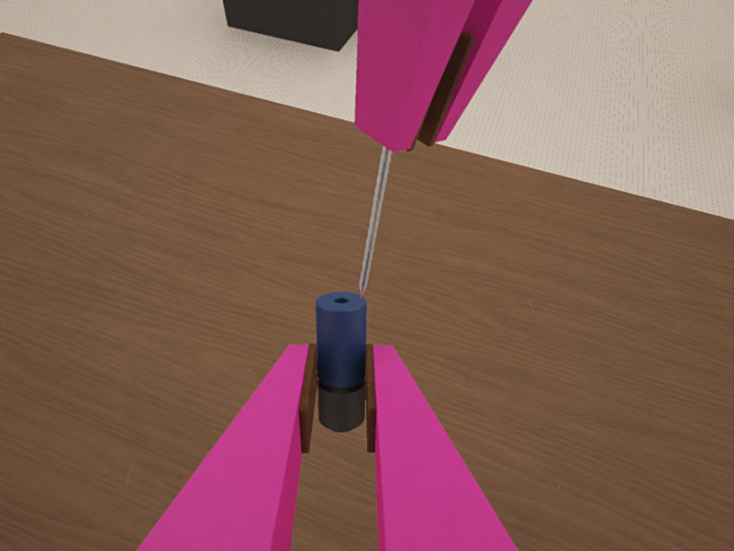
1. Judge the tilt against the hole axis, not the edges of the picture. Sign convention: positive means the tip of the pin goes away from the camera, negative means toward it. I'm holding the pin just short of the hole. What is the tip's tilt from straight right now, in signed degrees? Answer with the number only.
-10.2
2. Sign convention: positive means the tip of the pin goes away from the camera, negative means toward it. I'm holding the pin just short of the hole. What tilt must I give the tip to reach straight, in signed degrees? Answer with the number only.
10.2
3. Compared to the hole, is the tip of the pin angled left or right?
Left.
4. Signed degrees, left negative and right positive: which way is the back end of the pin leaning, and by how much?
+9.7°
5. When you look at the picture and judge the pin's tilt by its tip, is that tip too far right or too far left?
The tip is too far left.
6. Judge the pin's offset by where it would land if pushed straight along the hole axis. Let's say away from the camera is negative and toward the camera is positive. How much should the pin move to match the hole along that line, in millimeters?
-4.0 mm
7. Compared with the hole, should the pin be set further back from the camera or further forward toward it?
Further back
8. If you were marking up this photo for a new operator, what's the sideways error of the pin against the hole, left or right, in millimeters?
Right, 4.9 mm
